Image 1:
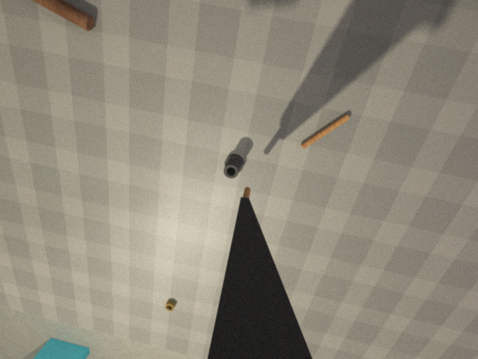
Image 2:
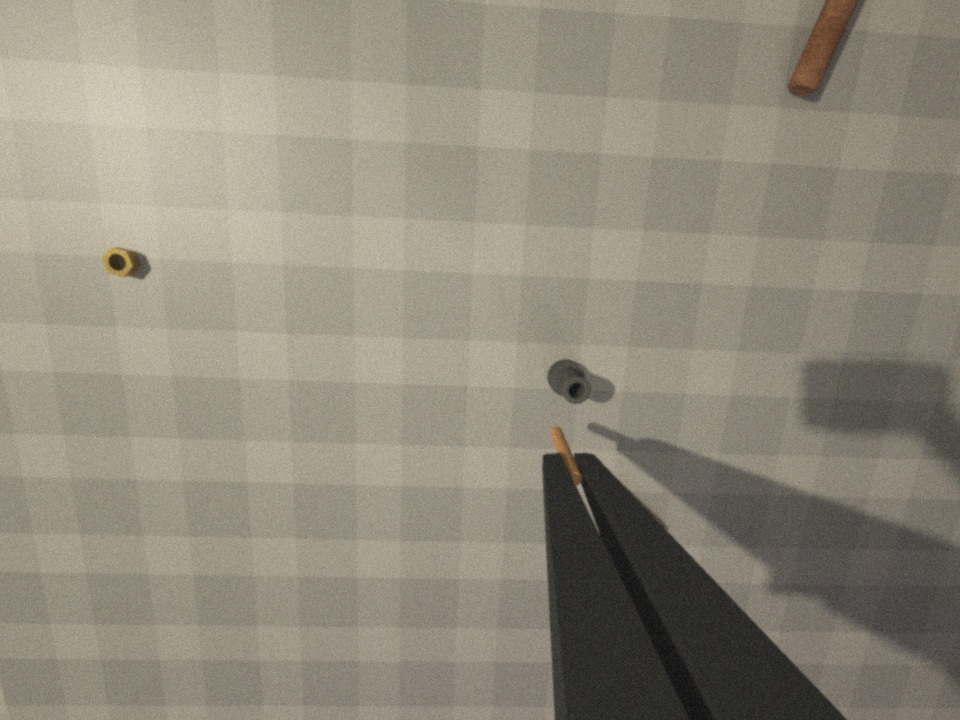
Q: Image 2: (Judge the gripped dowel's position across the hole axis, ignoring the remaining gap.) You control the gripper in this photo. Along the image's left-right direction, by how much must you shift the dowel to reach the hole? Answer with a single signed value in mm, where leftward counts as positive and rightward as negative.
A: -8.5 mm

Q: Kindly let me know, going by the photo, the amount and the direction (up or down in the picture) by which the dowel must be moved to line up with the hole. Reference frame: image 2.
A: Up, 13.6 mm

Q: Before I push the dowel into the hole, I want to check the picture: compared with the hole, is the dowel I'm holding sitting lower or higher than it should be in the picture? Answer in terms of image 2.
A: lower

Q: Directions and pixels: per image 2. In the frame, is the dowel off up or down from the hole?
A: down

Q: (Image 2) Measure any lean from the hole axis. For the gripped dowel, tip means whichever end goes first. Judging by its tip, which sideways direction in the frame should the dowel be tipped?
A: Left

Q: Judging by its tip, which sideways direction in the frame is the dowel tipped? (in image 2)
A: Right
